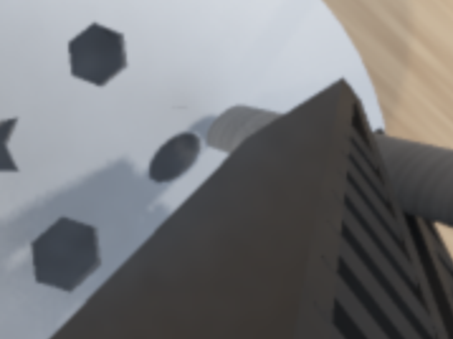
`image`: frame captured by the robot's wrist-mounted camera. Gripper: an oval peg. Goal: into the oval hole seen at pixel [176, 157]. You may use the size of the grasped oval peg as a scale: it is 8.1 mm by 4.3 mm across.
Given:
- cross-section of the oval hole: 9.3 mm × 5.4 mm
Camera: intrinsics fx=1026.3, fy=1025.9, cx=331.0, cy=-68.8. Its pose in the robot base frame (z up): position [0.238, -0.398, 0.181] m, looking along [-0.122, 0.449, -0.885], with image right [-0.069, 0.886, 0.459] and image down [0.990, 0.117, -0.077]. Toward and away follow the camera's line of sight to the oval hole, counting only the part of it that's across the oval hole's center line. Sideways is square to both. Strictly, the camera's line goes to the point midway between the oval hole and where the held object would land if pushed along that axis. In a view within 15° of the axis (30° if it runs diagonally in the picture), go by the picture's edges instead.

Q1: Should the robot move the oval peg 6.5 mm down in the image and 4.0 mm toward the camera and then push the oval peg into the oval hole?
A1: Yes. It's already straight, so go ahead.
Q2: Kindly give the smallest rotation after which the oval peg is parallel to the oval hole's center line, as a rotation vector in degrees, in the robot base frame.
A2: [-1, 0, 0]
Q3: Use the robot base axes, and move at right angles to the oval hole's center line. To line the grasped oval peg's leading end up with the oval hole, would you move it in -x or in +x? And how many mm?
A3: +x, 5.4 mm
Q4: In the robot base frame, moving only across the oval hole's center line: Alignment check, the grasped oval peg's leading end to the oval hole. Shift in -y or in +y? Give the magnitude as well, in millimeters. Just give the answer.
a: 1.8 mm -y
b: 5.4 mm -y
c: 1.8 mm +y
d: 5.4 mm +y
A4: b
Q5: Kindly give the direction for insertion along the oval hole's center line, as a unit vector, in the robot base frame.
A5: [0.00, 0.00, -1.00]
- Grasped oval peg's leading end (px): (227, 126)
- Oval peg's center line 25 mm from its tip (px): (299, 145)
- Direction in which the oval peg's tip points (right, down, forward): [-0.45, 0.07, 0.89]
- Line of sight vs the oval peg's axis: 22°
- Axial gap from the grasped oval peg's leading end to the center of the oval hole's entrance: 6.1 mm
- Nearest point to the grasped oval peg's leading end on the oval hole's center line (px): (189, 162)
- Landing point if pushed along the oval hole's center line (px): (213, 122)
